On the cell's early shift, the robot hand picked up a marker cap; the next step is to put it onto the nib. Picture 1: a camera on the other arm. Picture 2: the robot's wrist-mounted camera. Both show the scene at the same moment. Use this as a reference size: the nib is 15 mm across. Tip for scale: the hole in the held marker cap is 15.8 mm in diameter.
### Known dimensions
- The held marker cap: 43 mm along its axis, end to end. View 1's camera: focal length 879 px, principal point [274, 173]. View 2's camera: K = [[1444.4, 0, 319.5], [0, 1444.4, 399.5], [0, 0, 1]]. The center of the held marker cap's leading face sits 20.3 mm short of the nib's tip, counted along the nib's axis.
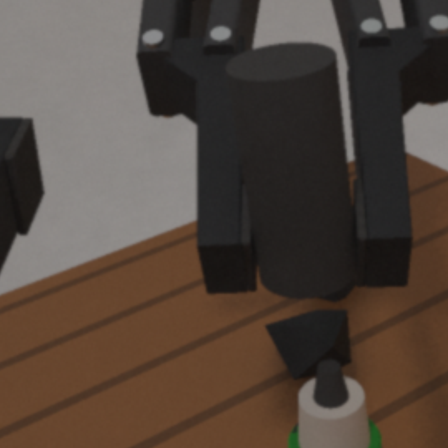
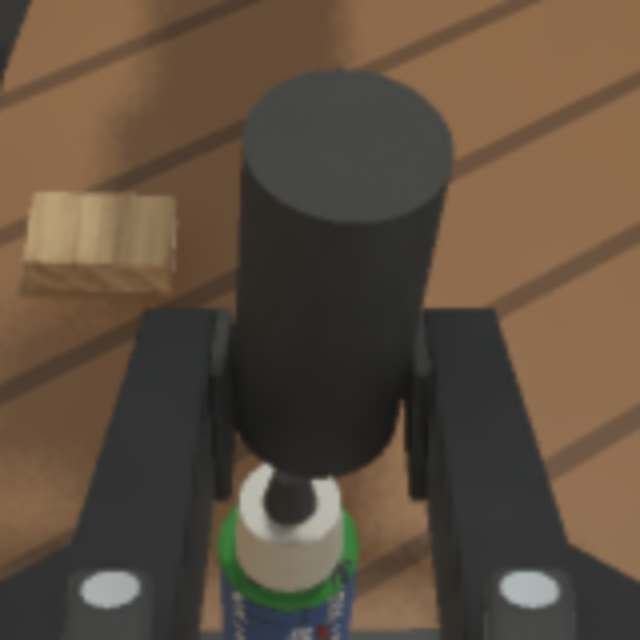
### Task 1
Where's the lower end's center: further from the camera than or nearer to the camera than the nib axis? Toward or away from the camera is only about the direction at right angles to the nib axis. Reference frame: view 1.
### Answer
Further

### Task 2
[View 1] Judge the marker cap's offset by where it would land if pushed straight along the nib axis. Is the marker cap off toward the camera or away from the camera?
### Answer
away from the camera

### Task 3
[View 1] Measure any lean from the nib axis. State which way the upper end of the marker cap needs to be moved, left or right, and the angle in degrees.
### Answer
Right, 2 degrees

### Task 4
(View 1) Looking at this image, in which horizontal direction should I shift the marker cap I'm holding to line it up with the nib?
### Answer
To the right.
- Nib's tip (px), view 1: [328, 366]
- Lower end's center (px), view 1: [308, 271]
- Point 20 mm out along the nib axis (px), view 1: [322, 282]
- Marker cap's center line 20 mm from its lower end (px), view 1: [296, 180]
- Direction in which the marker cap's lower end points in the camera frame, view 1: [0.13, 0.89, 0.44]
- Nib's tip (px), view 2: [291, 472]
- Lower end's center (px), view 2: [315, 409]
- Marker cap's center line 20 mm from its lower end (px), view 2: [328, 301]
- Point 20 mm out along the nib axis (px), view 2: [293, 382]
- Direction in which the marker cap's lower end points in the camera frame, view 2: [-0.07, 0.57, 0.82]
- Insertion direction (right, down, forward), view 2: [-0.03, 0.57, 0.82]
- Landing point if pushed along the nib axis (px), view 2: [310, 498]
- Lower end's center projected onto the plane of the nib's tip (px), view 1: [315, 355]
